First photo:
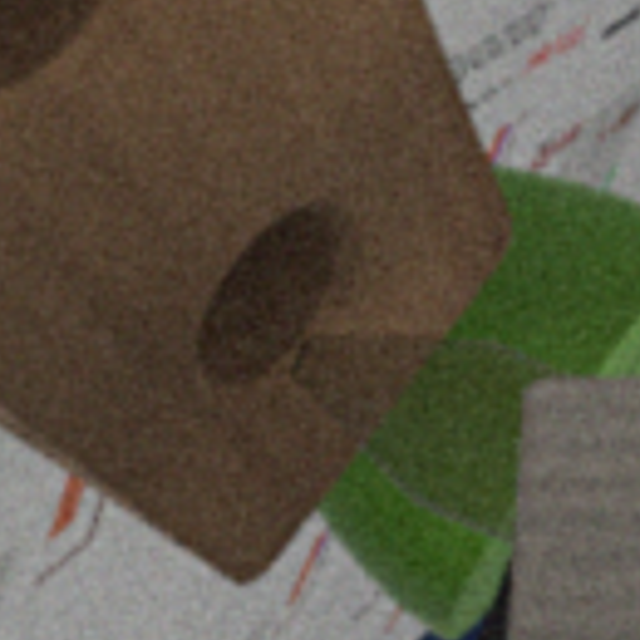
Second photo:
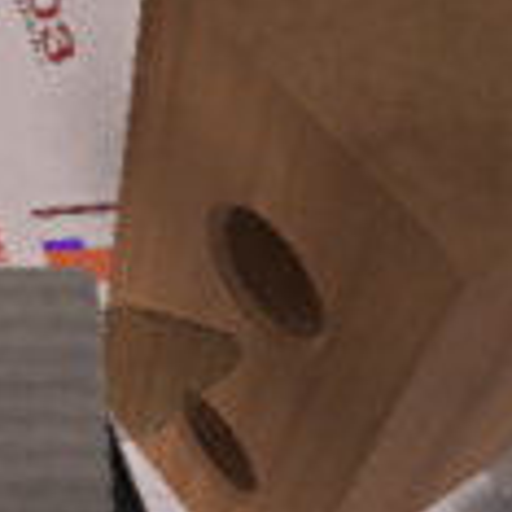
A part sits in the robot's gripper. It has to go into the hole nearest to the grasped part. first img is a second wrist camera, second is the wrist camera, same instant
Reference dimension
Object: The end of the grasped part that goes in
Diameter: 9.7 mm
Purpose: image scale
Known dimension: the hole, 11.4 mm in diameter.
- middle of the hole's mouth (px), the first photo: [281, 306]
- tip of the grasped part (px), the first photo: [301, 355]
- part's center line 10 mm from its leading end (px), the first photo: [473, 430]
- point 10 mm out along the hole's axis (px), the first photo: [422, 391]
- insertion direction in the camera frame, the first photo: [-0.84, -0.48, 0.25]
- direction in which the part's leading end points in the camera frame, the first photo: [-0.91, -0.41, -0.12]
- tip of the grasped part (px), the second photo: [231, 349]
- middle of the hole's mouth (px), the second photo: [263, 279]
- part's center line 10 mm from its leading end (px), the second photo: [118, 373]
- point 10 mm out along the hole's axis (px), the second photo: [156, 346]
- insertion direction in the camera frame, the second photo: [0.84, -0.49, 0.23]
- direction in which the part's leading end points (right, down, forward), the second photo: [0.91, -0.15, 0.40]
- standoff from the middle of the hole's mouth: 4.4 mm
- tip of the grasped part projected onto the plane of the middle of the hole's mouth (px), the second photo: [277, 320]
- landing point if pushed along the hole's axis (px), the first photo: [238, 317]
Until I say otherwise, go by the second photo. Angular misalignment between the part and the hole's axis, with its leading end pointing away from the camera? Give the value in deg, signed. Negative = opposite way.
+14
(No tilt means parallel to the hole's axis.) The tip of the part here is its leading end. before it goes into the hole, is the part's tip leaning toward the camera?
no
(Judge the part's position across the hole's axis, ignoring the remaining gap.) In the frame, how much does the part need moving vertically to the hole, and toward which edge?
3.1 mm, toward the top edge
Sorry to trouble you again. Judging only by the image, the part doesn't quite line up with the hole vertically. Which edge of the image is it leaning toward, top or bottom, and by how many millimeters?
Bottom, 3.1 mm
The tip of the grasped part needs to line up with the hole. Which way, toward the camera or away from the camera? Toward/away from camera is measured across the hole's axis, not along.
toward
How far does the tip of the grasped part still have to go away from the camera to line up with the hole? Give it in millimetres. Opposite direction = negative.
-1.9
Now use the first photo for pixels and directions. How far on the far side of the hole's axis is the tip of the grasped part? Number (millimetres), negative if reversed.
-3.2
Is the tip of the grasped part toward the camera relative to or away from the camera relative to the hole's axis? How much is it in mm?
3.2 mm toward
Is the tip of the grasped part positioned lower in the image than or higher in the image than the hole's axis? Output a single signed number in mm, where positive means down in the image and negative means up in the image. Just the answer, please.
+1.7
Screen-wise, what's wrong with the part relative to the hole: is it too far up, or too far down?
It's too far down on the screen.
